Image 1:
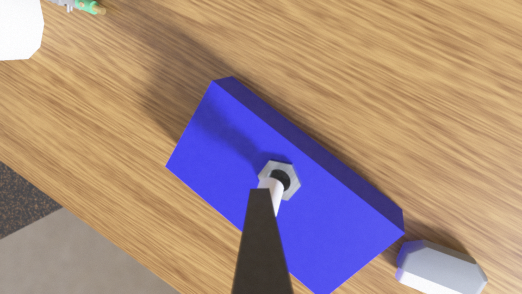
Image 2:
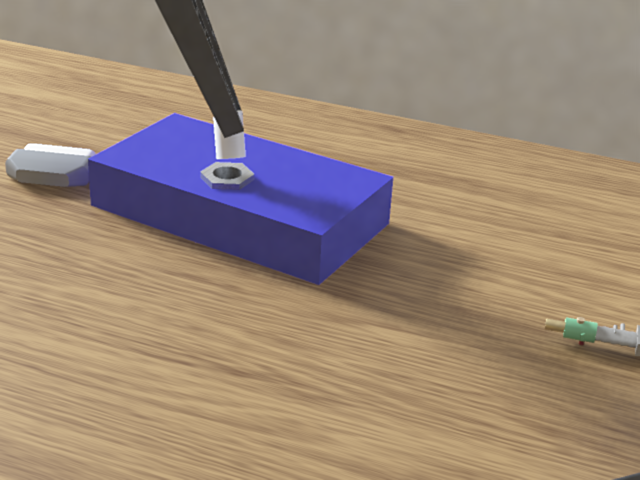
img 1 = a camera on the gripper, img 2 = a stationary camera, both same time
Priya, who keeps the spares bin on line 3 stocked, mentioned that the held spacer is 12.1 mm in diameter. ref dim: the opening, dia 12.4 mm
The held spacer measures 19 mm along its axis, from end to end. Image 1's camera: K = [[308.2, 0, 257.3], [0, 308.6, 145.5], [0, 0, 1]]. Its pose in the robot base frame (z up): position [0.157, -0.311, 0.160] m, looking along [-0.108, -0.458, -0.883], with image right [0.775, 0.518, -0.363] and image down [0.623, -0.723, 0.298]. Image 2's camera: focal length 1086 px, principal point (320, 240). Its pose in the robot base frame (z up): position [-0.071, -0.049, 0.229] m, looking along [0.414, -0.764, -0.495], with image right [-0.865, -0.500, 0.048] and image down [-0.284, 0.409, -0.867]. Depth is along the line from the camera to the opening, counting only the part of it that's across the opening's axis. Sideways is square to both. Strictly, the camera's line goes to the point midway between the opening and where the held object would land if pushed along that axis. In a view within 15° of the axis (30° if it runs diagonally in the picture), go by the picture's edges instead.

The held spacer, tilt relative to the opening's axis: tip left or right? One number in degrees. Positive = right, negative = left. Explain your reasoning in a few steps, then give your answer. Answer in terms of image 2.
Tip at (231, 157)
10 mm back along its center line: (229, 133)
If it were straight, that would be at (231, 135)
The difference has a component of 2.0 px left
At about 2.43 px/mm, that's 2.0 / 2.43 = 0.8 mm
Its rear end leans asin(0.8 / 10) = 5° that way, so its tip points right
So: 5
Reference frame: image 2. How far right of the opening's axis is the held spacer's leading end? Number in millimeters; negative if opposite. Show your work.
Tip at (231, 157), opening at (227, 172)
Gap along the axis ≈ 7.0 mm
Pushed straight in, it lands at (231, 172)
Its miss has a component of 3.7 px right
Scale that way ≈ 2.39 px/mm
Offset = 3.7 / 2.39 = 1.5 mm
So: 1.5
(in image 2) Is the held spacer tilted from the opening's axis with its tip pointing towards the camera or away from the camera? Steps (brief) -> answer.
Tip at (231, 157)
10 mm back along its center line: (229, 133)
If it were straight, that would be at (231, 135)
The difference has a component of 3.6 px away from the camera
At about 1.0 px/mm, that's 3.6 / 1.0 = 3.6 mm
Its rear end leans asin(3.6 / 10) = 21° that way, so its tip points towards the camera
So: towards
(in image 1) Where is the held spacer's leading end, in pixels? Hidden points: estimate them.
(271, 186)
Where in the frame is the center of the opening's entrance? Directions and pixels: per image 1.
(278, 180)
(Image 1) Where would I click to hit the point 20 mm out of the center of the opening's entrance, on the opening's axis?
(264, 198)
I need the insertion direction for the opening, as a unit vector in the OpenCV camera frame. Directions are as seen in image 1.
[0.36, -0.30, 0.88]
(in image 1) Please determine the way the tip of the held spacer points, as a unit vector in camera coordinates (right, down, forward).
[0.26, -0.63, 0.73]
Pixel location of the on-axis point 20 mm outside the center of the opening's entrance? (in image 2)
(227, 129)
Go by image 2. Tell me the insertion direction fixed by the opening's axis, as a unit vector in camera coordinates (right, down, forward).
[-0.05, 0.87, 0.50]
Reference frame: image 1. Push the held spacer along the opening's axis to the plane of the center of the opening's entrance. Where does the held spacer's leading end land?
(275, 180)
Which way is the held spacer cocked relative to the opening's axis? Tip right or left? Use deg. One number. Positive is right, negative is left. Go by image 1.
-15
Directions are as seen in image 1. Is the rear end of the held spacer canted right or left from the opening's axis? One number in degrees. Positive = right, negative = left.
15
